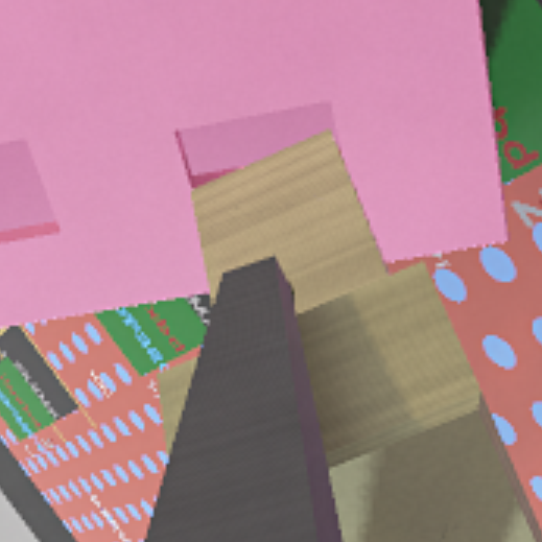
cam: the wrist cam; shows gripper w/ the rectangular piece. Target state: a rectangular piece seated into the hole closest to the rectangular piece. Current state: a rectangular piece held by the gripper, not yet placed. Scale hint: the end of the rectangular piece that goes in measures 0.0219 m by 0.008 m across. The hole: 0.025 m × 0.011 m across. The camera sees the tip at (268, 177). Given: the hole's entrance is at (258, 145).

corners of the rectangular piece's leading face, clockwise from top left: (197, 189), (324, 133), (339, 165), (214, 220)
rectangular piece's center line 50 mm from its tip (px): (336, 407)
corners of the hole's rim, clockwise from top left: (174, 131), (330, 100), (342, 159), (191, 188)
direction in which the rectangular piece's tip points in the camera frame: [-0.11, -0.57, 0.82]
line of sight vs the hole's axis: 31°
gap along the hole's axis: 16.5 mm
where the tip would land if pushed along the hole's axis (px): (268, 120)
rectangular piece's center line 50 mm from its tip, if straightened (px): (271, 415)
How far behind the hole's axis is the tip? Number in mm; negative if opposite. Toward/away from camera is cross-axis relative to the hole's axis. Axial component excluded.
-4.5
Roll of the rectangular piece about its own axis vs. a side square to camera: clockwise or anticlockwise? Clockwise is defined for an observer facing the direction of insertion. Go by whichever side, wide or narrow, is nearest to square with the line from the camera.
anticlockwise
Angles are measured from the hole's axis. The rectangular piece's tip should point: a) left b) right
b
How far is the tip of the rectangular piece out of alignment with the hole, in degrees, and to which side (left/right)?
9 degrees, left
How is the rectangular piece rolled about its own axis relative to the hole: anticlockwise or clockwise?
anticlockwise
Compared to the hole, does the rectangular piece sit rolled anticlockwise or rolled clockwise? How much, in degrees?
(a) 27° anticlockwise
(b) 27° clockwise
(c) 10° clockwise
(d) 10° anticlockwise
d
